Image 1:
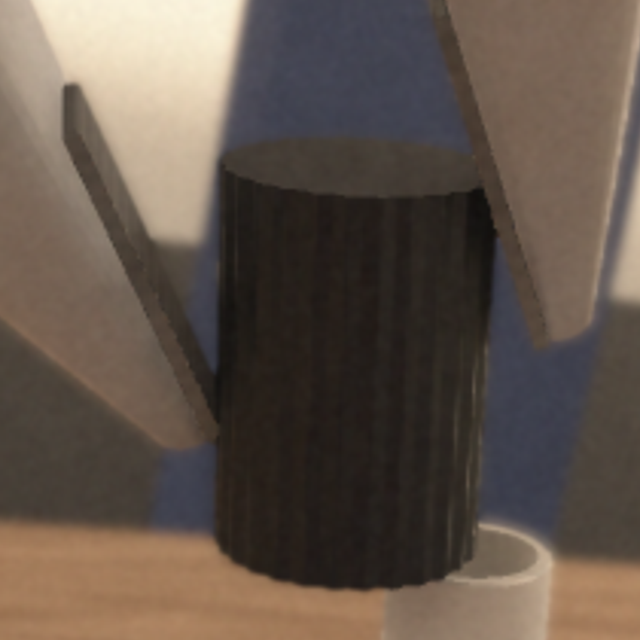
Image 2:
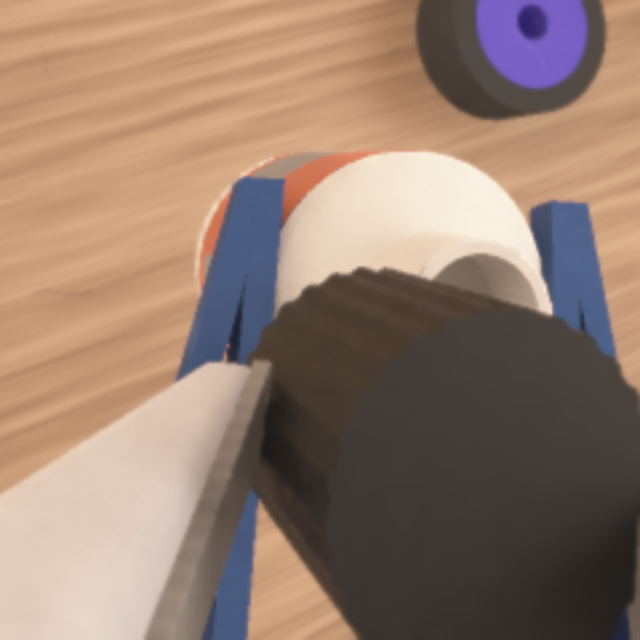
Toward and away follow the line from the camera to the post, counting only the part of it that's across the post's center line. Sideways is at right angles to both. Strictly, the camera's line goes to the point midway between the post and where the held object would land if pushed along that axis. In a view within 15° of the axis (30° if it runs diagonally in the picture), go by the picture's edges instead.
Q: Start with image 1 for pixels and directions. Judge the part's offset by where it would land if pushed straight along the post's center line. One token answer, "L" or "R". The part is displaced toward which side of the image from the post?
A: L
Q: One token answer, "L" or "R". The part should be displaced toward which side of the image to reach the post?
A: R
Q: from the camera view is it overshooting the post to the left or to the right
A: to the left
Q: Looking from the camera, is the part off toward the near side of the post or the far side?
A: Near side
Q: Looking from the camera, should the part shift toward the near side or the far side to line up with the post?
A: Far side
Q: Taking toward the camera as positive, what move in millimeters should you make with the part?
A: -5.3 mm
